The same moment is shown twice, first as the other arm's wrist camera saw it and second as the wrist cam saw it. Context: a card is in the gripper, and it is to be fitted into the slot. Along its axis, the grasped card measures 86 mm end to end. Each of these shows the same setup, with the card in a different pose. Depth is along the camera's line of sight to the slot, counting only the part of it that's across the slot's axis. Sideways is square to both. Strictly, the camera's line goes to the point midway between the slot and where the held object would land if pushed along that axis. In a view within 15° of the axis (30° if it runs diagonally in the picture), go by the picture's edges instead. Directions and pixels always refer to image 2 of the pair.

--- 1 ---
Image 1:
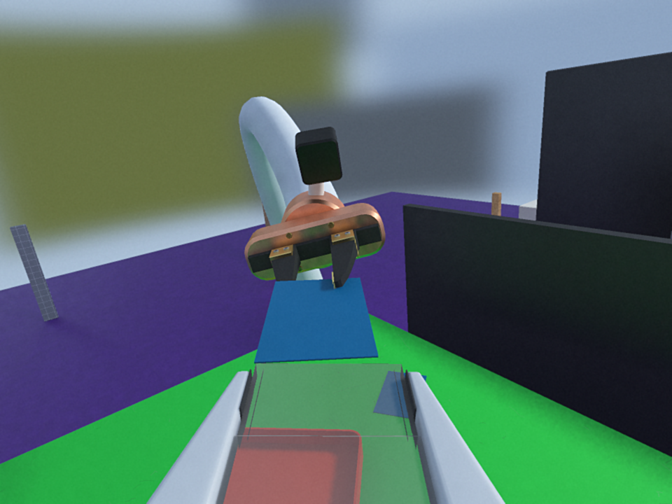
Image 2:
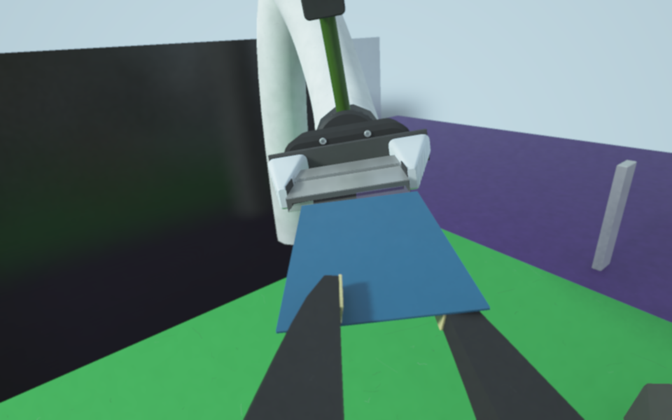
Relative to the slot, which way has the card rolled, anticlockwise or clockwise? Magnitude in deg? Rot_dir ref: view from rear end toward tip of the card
2 degrees clockwise
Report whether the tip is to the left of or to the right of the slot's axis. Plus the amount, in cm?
0.5 cm right
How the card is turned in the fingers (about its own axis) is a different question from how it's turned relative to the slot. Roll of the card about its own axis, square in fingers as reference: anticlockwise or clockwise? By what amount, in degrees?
12 degrees anticlockwise
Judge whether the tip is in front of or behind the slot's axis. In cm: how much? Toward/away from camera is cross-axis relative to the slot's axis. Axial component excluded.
0.0 cm
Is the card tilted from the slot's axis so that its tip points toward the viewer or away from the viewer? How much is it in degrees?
5 degrees toward
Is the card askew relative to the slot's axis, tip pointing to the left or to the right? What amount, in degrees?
2 degrees left
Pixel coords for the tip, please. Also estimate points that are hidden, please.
(359, 199)
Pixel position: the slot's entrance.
(347, 196)
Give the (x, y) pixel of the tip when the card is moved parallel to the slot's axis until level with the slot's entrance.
(358, 195)
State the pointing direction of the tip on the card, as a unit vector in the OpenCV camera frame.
[-0.01, -0.38, 0.92]

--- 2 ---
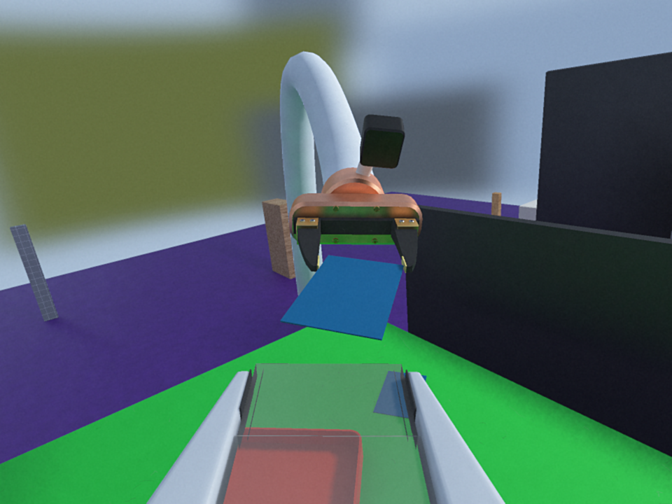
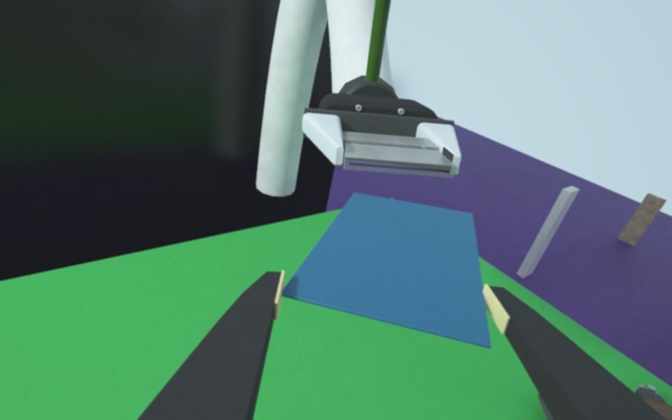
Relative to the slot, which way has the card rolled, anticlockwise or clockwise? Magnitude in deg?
0 degrees
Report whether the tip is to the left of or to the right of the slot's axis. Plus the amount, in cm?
0.4 cm left
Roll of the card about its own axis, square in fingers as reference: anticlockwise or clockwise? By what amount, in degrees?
0 degrees
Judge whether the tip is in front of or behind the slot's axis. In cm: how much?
0.5 cm behind
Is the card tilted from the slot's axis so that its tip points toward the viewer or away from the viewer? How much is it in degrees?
9 degrees away
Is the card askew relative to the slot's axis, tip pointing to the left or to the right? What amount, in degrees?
14 degrees right
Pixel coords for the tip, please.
(411, 203)
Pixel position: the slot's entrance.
(399, 167)
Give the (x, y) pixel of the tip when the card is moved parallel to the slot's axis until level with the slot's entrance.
(398, 179)
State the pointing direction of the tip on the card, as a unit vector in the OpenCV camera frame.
[0.28, -0.36, 0.89]

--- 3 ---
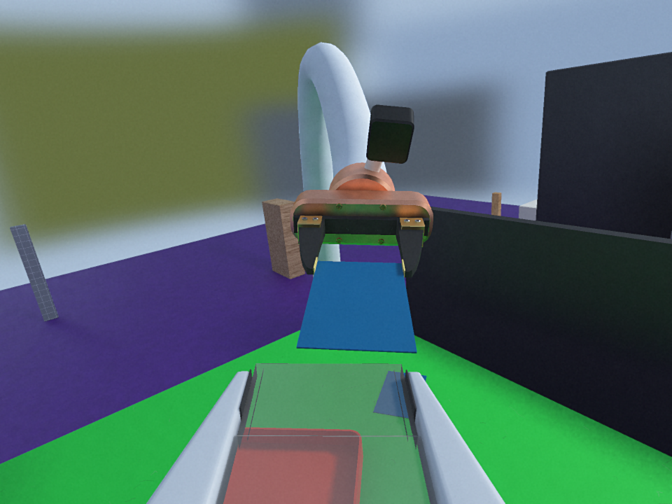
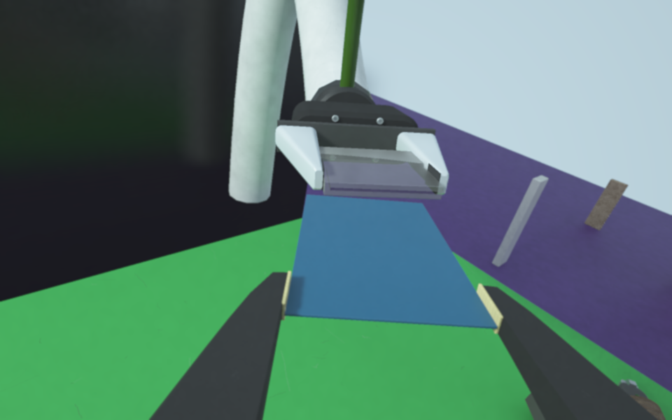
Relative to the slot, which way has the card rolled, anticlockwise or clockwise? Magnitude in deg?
1 degree clockwise
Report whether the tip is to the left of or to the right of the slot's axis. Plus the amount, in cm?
1.0 cm left
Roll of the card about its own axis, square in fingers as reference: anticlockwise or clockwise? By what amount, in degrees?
0 degrees
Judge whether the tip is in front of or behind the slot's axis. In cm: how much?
0.6 cm in front
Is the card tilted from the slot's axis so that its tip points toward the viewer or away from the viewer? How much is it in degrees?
3 degrees away
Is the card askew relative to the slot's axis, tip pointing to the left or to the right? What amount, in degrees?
3 degrees right
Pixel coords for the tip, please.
(364, 199)
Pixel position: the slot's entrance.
(384, 191)
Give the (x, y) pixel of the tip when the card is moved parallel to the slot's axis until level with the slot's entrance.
(360, 190)
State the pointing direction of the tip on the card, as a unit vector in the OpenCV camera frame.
[-0.01, -0.38, 0.92]

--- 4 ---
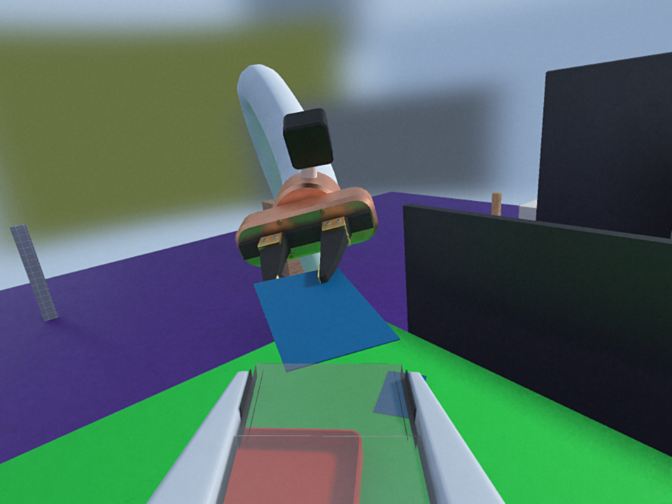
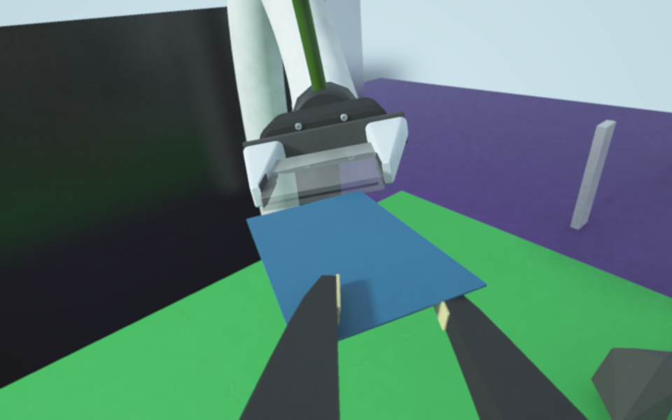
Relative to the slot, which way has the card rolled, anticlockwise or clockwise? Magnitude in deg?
4 degrees clockwise
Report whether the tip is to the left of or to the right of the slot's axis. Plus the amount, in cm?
0.7 cm left
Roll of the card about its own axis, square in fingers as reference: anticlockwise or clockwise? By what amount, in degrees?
12 degrees anticlockwise
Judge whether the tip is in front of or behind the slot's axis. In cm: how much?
0.3 cm behind
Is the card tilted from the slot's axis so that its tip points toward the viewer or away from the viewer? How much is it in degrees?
4 degrees away
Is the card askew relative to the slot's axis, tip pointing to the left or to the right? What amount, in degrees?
20 degrees left
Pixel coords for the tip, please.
(305, 204)
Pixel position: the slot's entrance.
(322, 193)
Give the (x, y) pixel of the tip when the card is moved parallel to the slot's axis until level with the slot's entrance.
(307, 197)
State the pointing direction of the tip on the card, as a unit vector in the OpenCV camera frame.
[-0.35, -0.34, 0.87]

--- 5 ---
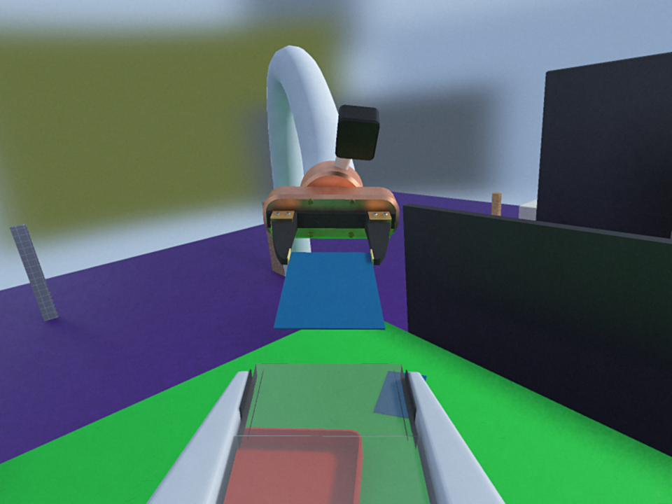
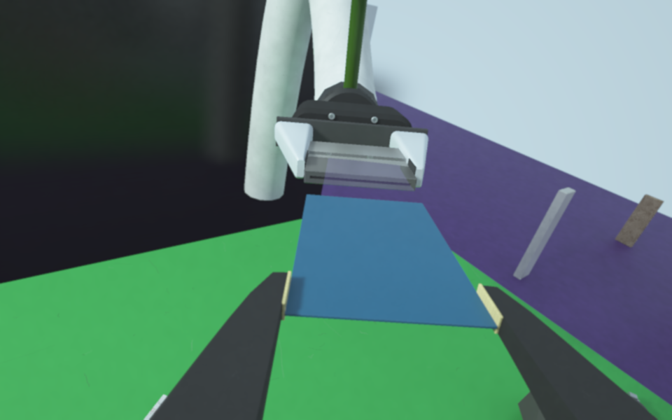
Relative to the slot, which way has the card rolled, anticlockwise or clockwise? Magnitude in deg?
0 degrees
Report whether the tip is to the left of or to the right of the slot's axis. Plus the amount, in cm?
0.0 cm
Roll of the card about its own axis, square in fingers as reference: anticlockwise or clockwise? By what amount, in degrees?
0 degrees
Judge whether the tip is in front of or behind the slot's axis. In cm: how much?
0.0 cm
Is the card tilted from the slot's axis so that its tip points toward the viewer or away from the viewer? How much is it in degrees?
0 degrees
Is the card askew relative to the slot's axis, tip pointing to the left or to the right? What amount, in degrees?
0 degrees
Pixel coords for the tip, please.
(364, 199)
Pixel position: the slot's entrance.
(360, 180)
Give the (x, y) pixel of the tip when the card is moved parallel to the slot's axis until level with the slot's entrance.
(360, 180)
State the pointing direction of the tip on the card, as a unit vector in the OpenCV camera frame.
[-0.01, -0.38, 0.92]
